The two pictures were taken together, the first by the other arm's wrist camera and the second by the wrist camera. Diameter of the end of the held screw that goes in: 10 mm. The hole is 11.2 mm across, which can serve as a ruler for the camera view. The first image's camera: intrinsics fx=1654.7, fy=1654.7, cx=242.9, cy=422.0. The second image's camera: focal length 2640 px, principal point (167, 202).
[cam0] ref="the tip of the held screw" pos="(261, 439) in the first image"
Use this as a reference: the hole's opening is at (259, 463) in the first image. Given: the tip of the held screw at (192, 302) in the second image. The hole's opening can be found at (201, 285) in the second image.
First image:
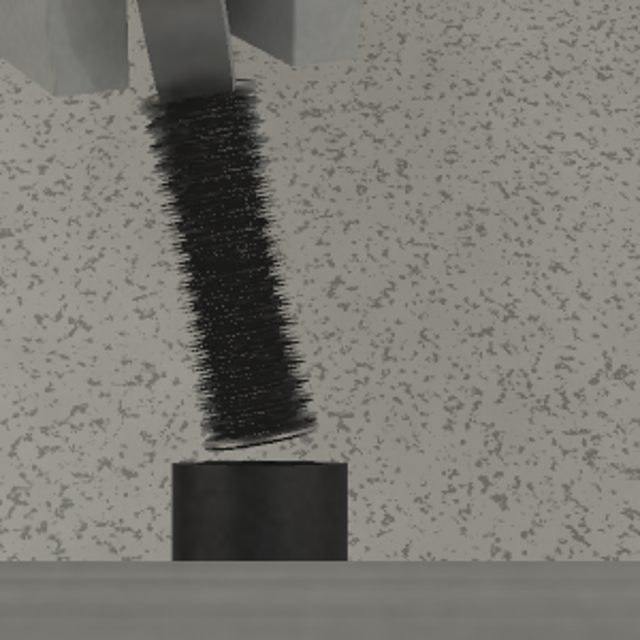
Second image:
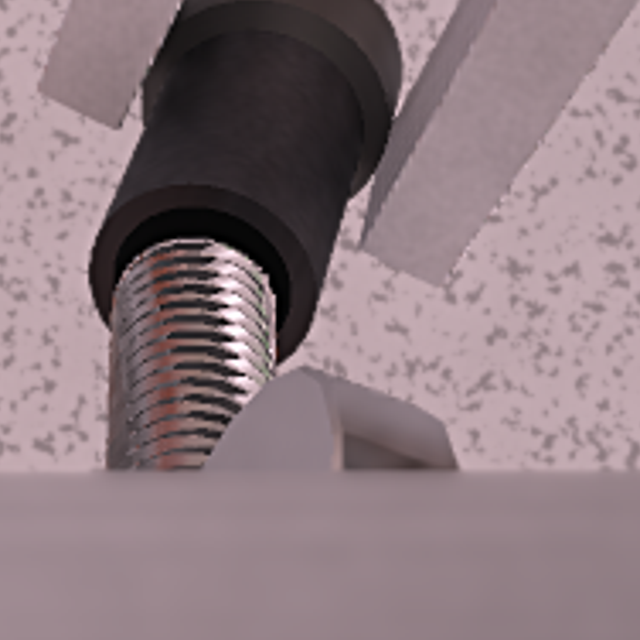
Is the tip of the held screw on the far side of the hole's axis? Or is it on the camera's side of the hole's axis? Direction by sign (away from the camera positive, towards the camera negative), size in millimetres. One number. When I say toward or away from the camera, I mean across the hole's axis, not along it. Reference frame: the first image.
0
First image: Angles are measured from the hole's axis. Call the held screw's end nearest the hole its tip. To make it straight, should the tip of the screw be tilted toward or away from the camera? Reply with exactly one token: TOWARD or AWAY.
TOWARD
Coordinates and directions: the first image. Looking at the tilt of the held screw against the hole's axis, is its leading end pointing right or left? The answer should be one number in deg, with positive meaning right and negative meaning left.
10.4
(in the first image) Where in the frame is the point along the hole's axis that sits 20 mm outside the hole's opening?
(259, 217)
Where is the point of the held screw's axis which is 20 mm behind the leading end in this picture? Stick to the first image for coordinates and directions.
(216, 195)
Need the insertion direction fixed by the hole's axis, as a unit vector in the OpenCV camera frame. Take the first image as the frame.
[0.00, 1.00, 0.01]
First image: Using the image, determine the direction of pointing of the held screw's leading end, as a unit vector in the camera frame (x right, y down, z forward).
[0.18, 0.98, 0.08]
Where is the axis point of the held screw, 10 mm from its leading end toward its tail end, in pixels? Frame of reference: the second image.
(193, 396)
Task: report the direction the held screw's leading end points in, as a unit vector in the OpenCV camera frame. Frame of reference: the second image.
[0.00, -0.51, 0.86]
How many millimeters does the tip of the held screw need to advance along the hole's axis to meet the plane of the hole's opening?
2 mm
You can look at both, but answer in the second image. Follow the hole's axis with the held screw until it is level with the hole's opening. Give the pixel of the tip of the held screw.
(198, 285)
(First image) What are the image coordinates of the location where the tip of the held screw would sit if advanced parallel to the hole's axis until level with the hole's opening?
(261, 463)
